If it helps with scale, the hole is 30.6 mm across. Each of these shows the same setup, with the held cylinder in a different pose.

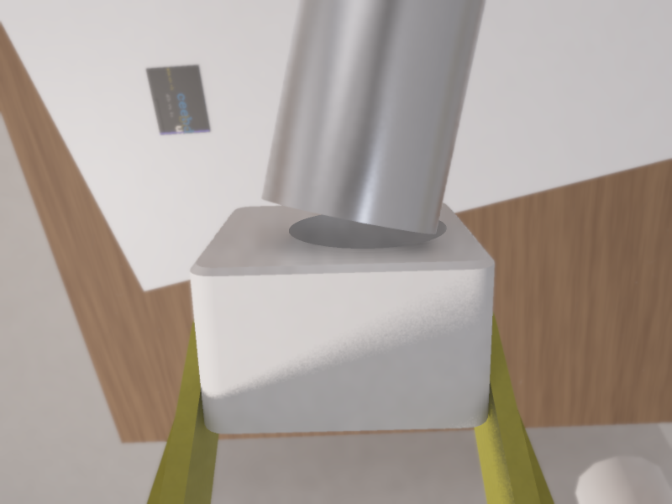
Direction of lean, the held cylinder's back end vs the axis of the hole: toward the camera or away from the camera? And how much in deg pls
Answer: away, 11°
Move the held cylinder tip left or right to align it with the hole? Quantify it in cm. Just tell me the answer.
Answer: right, 0.34 cm
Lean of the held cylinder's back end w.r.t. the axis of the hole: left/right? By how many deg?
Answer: right, 13°
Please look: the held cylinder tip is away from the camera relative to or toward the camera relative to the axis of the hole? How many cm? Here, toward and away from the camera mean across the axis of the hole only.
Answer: toward, 1.46 cm
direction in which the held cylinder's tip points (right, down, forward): [-0.20, 0.98, 0.10]

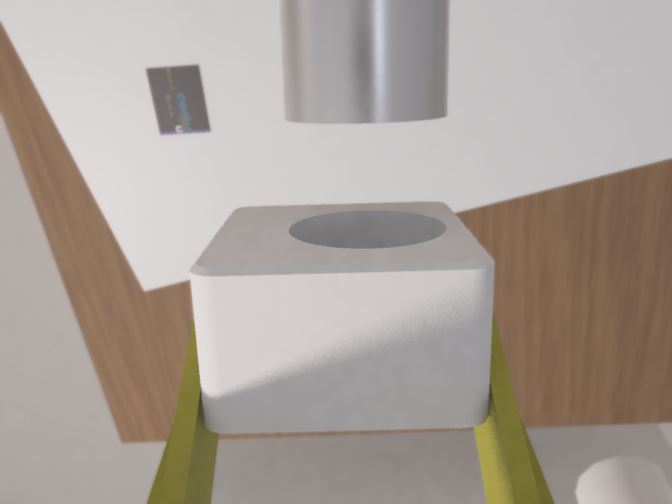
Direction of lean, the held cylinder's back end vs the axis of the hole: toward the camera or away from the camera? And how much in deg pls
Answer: 0°
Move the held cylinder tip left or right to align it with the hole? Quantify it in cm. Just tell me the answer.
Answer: 0.00 cm
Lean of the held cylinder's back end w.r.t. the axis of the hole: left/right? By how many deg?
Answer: 0°
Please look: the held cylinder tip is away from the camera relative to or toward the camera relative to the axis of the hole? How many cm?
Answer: 0.00 cm
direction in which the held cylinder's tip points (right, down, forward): [0.03, 0.96, 0.27]

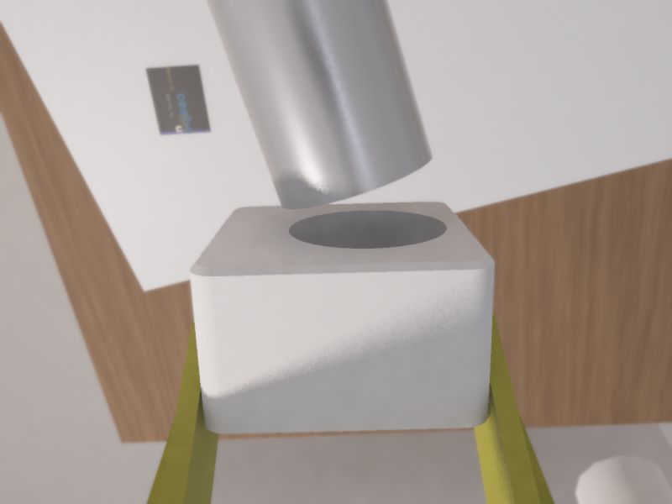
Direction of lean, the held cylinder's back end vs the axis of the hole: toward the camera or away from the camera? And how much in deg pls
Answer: toward, 1°
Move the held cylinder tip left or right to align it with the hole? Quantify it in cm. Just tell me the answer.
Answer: right, 0.20 cm
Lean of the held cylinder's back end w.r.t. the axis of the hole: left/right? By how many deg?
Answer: left, 17°
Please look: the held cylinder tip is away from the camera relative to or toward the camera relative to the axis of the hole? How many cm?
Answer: toward, 0.05 cm
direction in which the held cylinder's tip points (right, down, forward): [0.32, 0.91, 0.27]

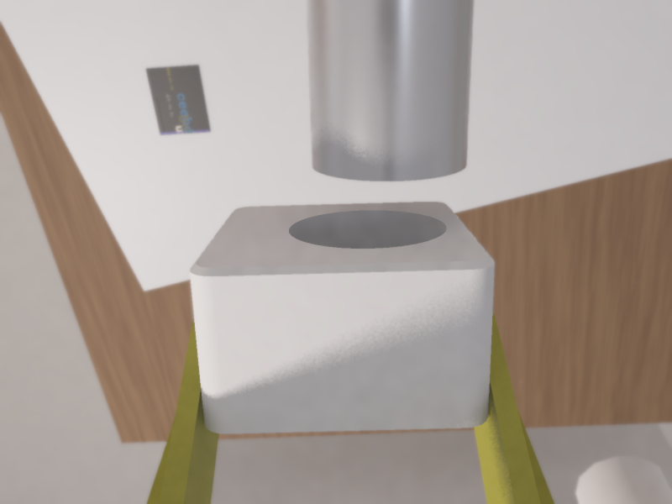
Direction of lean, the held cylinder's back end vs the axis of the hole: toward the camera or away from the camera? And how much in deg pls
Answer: toward, 4°
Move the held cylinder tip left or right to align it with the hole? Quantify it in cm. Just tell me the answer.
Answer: left, 0.43 cm
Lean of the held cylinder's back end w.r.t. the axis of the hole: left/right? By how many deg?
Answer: 0°
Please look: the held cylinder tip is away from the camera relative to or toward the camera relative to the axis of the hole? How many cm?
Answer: away, 0.42 cm
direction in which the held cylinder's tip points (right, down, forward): [0.02, 0.94, 0.34]

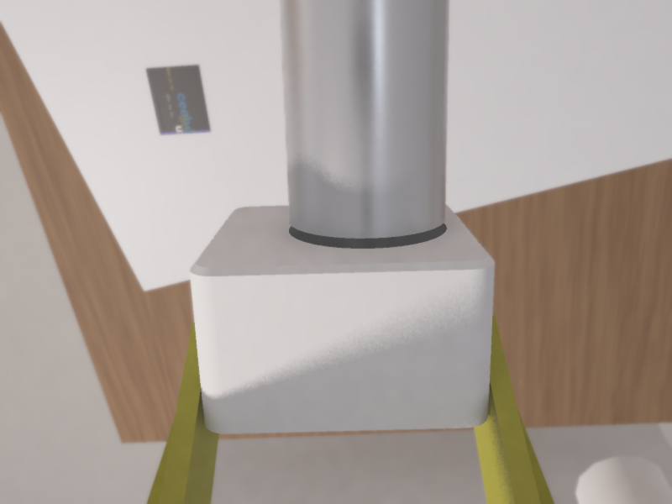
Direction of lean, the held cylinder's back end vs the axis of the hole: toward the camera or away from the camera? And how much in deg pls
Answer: 0°
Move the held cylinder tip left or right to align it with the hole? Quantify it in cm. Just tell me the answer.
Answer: right, 0.01 cm
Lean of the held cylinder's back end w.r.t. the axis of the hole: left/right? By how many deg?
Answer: 0°
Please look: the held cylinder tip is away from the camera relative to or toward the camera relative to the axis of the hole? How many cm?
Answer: 0.00 cm
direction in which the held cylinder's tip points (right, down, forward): [0.03, 0.96, 0.28]

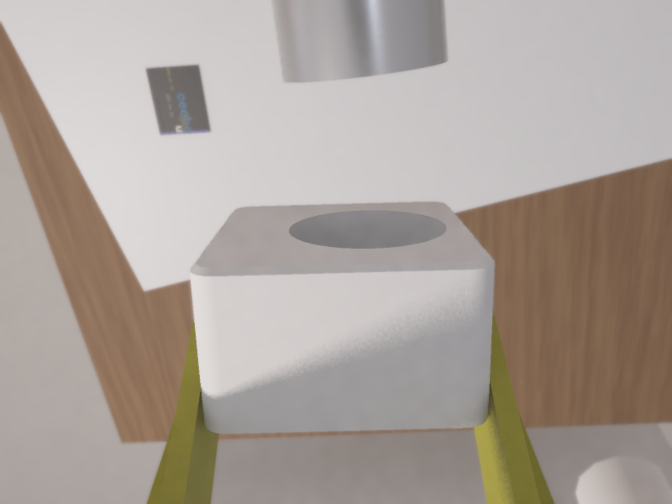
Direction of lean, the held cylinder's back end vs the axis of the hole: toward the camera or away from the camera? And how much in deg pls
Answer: toward, 4°
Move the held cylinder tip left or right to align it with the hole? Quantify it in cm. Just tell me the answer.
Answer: 0.00 cm
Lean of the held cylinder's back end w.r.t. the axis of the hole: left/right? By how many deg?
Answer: left, 5°
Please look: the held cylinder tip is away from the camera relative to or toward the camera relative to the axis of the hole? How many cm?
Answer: toward, 0.02 cm
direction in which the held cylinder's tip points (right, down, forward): [0.12, 0.93, 0.33]

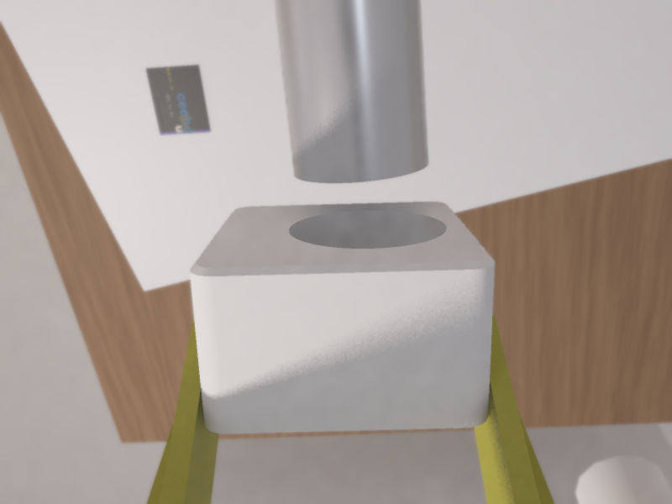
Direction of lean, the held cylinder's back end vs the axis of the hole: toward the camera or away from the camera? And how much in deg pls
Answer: toward, 3°
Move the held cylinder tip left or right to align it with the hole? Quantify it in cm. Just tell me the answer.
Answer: right, 0.11 cm
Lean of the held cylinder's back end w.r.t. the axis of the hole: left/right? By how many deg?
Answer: left, 4°
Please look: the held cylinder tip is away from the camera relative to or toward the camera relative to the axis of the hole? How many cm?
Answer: away, 2.05 cm
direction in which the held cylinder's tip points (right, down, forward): [0.09, 0.94, 0.32]

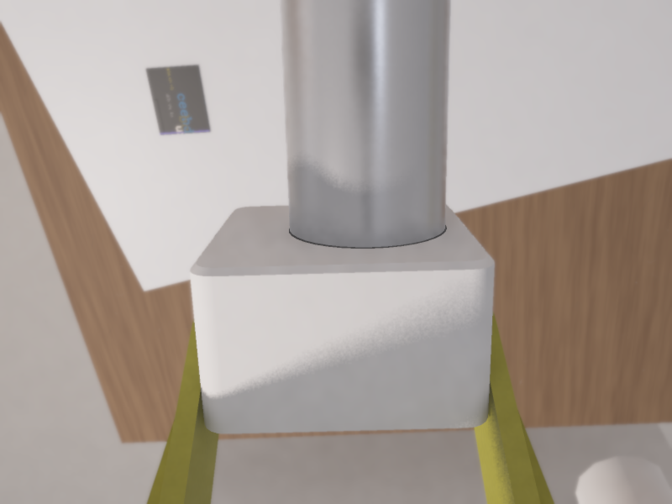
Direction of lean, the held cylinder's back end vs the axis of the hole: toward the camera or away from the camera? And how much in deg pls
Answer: 0°
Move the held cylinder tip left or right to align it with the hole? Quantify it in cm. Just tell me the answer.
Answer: right, 0.01 cm
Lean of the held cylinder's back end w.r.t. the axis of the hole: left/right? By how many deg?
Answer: 0°
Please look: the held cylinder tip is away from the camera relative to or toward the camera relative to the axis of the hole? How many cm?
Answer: 0.00 cm
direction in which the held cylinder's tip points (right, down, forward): [0.02, 0.96, 0.28]
